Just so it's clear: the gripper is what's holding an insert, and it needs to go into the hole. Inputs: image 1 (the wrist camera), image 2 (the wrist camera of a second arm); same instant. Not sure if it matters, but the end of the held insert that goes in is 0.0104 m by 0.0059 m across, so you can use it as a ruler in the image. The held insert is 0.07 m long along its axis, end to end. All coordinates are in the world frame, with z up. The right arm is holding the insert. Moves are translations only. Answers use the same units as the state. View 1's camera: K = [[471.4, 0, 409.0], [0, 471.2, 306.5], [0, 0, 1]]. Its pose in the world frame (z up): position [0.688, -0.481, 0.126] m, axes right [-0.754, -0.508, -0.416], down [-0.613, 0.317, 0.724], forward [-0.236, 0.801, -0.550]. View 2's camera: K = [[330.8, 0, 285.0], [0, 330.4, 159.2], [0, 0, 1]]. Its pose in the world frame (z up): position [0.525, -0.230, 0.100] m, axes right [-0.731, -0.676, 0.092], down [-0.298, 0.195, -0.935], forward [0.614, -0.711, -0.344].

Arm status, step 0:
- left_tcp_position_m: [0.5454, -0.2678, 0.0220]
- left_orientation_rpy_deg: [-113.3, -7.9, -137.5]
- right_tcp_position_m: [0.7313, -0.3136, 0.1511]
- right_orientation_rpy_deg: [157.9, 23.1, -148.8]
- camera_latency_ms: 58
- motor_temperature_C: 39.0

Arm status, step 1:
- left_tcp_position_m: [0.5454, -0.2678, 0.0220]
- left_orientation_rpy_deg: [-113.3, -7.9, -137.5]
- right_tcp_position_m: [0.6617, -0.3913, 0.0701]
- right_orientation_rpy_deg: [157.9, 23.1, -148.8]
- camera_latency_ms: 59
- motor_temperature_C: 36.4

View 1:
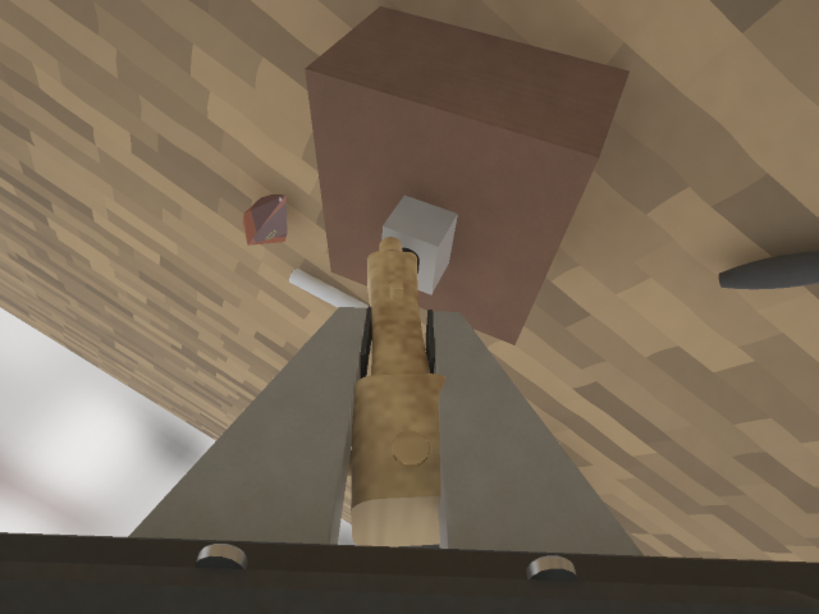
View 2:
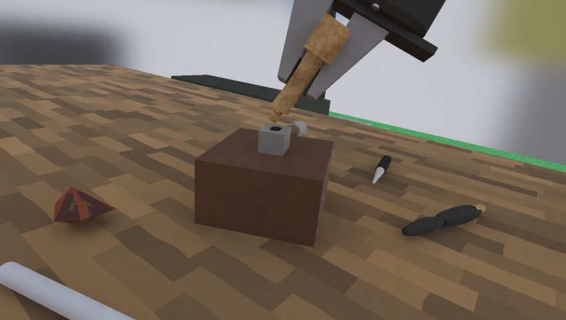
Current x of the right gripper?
0.6617 m

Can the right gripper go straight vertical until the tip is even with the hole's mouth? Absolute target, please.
[0.6617, -0.3913, 0.0665]

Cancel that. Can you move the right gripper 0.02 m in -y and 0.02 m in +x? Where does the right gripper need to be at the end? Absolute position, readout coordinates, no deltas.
[0.6817, -0.4113, 0.0701]
